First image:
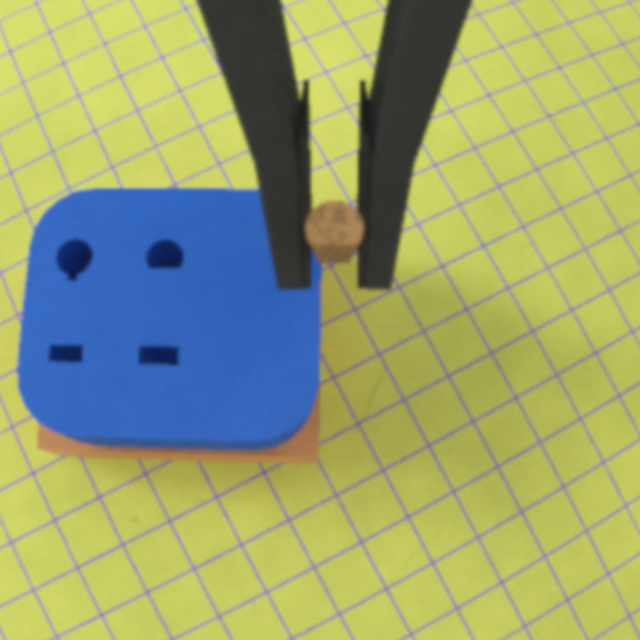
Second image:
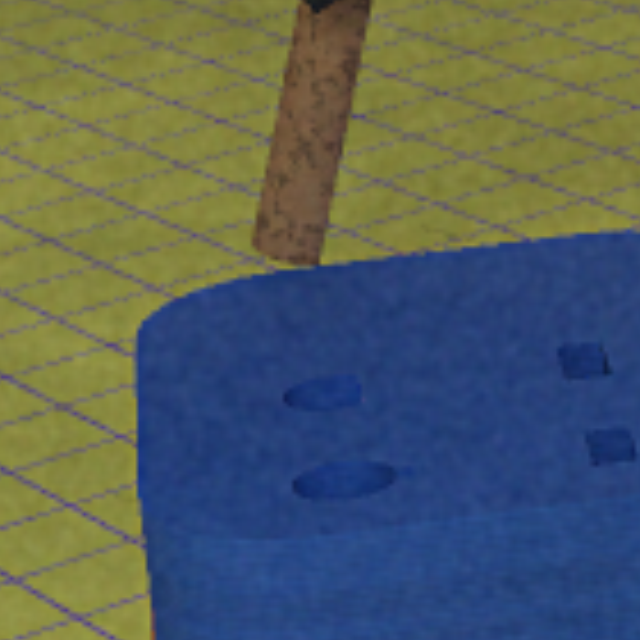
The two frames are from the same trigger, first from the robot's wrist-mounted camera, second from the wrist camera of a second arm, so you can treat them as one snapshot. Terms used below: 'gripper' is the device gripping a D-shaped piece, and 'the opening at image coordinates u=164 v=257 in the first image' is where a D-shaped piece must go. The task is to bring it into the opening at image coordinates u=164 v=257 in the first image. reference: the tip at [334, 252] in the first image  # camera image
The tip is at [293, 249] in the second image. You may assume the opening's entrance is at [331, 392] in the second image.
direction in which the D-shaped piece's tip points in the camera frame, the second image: [-0.22, 0.94, 0.26]
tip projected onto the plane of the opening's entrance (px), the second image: [294, 259]
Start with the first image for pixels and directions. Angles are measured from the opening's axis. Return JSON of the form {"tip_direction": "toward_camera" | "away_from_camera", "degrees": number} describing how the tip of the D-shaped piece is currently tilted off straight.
{"tip_direction": "away_from_camera", "degrees": 16}
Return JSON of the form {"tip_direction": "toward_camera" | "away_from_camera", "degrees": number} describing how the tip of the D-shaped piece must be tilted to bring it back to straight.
{"tip_direction": "toward_camera", "degrees": 16}
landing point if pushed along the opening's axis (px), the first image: [334, 254]
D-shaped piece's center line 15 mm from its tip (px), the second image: [326, 83]
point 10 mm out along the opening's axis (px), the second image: [318, 270]
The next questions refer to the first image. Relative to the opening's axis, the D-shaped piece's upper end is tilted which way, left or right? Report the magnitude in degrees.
6° left
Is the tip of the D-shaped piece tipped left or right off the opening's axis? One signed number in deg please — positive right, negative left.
6
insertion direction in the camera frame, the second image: [0.07, 0.97, 0.24]
